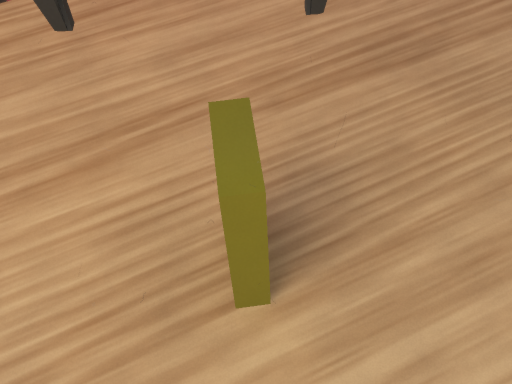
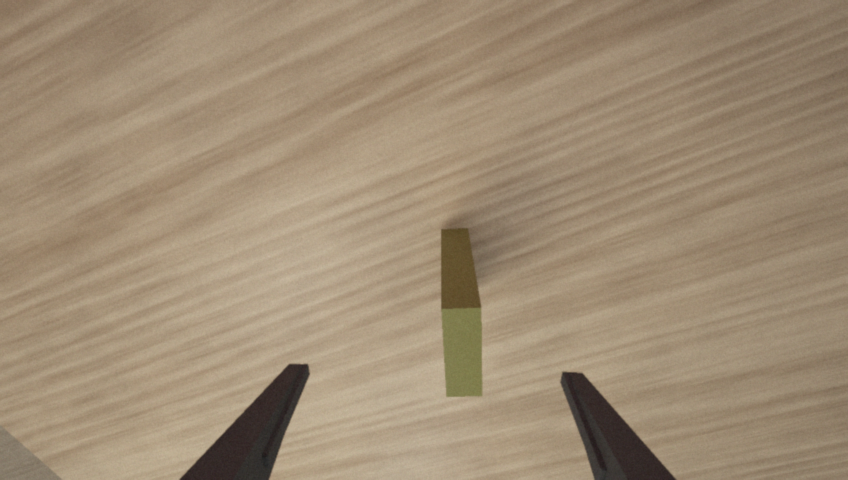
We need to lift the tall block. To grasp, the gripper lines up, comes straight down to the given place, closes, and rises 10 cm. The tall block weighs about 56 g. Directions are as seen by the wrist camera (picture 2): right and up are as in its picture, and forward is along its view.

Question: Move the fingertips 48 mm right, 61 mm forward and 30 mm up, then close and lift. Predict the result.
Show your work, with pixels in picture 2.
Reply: Open fingertips: (450, 261) and (619, 264)
Their height above the table: 50 mm
Way in: a finger hits the tall block at (448, 309).
Answer: A finger hits the tall block on the way in.

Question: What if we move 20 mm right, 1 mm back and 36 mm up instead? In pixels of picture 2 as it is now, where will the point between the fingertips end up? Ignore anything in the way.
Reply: (498, 256)

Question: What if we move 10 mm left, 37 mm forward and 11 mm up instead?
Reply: (406, 314)

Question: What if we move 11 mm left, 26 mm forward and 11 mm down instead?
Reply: (404, 378)

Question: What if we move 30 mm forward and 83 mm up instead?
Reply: (431, 132)
